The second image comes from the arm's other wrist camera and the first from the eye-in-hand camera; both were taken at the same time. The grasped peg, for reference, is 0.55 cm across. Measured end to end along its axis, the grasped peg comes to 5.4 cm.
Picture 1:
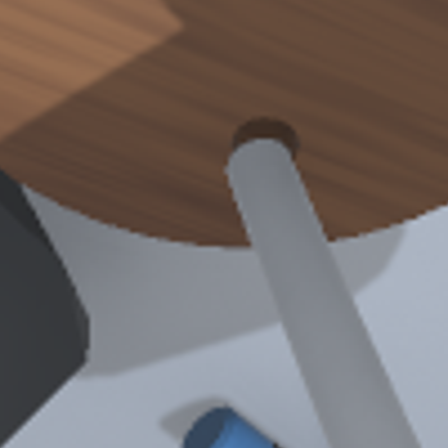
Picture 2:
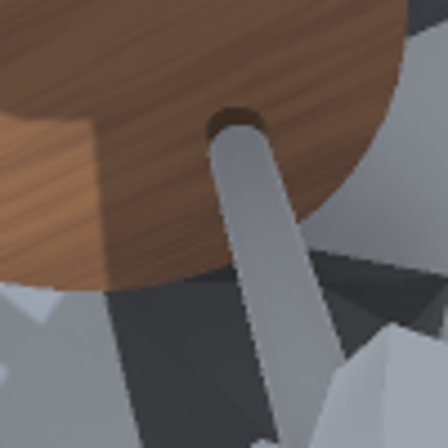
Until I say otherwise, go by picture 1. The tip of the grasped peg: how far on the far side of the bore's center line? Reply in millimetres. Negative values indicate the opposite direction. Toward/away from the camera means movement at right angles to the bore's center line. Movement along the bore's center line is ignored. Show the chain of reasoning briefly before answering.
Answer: Picture 1: tip at [258, 166], bore at [265, 144]
Picture 2: tip at [239, 152], bore at [236, 131]
Let g be the gap along the axis, d the offset away from picture 1's camera, and s the offset to the right in picture 1
s ≈ -0.6 mm
In picture 1 it looks 1.8 mm out along the axis: 0.62 g + 0.78 d = 1.8
In picture 2 it looks 0.2 mm across the axis (right is positive): 0.82 d + 0.57 s = 0.2
Solving: g = 2.1 mm, d = 0.7 mm
Final answer: 0.7
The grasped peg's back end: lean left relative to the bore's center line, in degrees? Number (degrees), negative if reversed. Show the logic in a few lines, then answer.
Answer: Tip at [258, 166]
20 mm back along its center line: [327, 336]
If it were straight, that would be at [260, 346]
The difference has a component of 67.3 px right
At about 14.1 px/mm, that's 67.3 / 14.1 = 4.8 mm
Its back end leans asin(4.8 / 20) = 14° that way, so its tip points left
Final answer: -14
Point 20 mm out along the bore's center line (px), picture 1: [267, 319]
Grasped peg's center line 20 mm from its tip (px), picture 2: [274, 270]
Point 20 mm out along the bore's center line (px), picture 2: [239, 287]
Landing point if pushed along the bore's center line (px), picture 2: [239, 138]
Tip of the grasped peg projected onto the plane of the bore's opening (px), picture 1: [258, 151]
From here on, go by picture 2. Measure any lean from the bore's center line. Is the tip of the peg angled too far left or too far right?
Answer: Too far left
